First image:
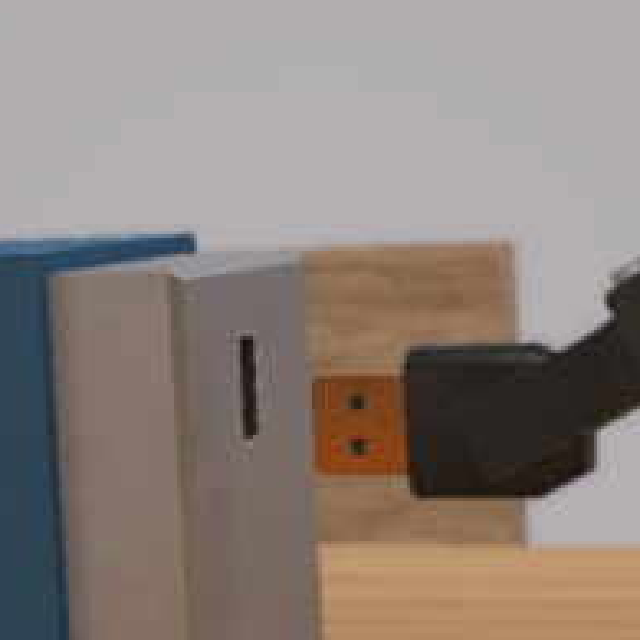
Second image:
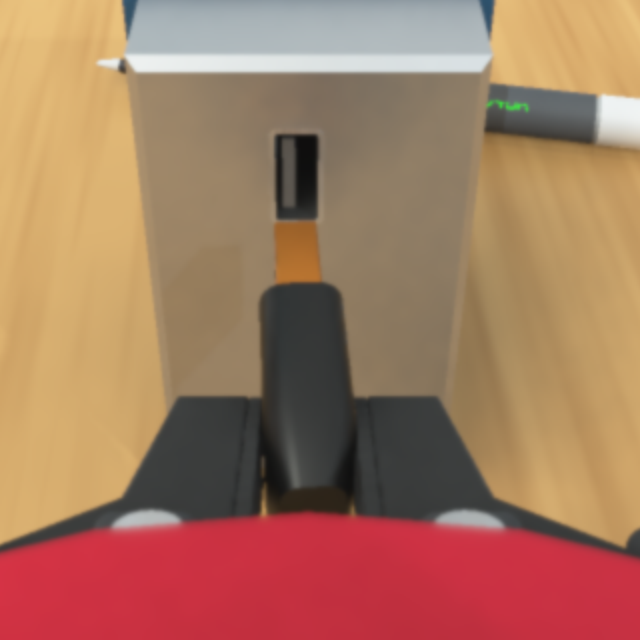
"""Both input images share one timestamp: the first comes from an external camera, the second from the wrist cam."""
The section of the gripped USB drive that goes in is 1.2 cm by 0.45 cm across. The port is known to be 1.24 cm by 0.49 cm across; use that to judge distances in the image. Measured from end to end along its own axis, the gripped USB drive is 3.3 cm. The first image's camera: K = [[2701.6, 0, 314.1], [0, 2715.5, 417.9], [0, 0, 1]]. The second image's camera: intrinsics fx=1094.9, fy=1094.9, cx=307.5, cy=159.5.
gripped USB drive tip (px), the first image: (319, 423)
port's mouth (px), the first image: (248, 387)
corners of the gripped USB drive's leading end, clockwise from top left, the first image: (310, 375), (322, 371), (327, 470), (315, 476)
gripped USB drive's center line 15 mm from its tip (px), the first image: (438, 421)
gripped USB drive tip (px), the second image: (295, 262)
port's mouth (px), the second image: (296, 178)
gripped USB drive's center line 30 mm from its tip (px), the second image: (311, 497)
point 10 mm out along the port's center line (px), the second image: (295, 236)
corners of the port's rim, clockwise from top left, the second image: (273, 133), (318, 133), (318, 220), (275, 220)
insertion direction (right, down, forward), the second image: [0.00, -0.60, 0.80]
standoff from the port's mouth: 9.1 mm
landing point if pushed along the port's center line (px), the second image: (296, 208)
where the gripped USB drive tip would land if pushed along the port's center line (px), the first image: (249, 424)
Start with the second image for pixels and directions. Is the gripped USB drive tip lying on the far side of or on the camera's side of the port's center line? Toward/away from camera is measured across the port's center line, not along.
far side
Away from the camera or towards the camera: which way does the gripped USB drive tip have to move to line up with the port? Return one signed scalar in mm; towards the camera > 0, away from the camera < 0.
4.4
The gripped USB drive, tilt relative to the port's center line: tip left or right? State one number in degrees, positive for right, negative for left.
-3
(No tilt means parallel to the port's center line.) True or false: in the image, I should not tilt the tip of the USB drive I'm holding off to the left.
True
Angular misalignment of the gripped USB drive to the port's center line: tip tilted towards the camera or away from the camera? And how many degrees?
0 degrees
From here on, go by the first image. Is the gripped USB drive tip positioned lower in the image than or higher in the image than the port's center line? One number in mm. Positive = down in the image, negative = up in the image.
4.4
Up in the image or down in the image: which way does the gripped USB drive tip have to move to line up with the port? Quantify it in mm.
up, 4.4 mm
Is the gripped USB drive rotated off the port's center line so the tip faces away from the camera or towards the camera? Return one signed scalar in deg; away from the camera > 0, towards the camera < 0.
-3
